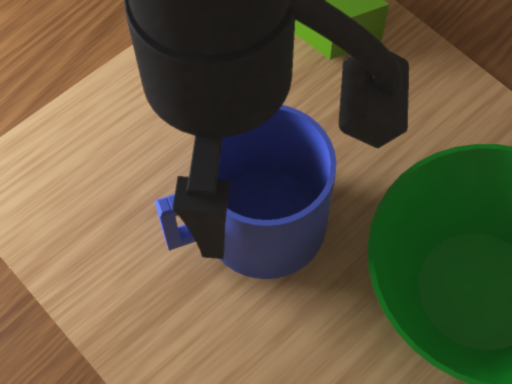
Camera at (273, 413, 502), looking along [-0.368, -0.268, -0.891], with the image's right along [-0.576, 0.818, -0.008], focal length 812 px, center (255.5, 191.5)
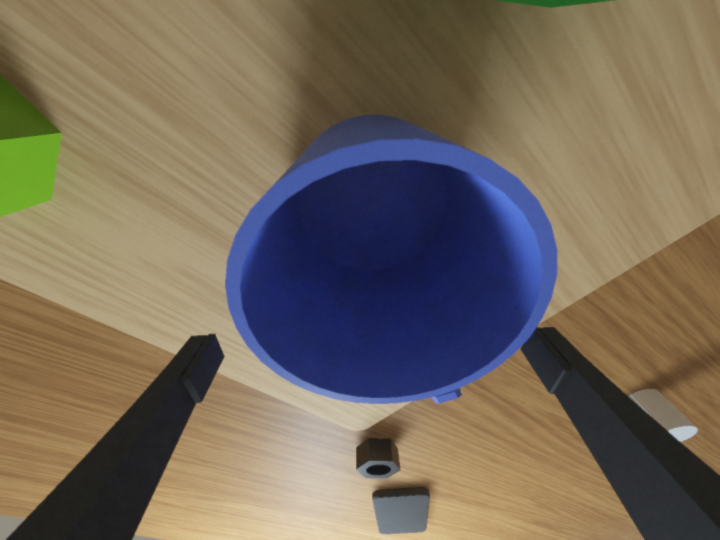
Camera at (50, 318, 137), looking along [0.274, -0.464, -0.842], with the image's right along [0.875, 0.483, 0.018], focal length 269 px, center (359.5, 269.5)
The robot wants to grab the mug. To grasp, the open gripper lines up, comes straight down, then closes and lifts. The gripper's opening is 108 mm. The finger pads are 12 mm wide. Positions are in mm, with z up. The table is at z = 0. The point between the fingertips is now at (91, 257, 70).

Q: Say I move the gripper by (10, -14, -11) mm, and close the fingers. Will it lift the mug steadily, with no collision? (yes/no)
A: yes

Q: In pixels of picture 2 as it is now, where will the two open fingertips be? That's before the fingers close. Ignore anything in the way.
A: (246, 352) and (501, 346)

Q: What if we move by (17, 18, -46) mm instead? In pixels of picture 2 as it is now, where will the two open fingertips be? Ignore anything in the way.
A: (305, 259) and (527, 254)

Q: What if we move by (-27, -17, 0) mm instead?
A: (130, 348) and (433, 341)

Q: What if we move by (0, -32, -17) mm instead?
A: (219, 358) and (451, 353)
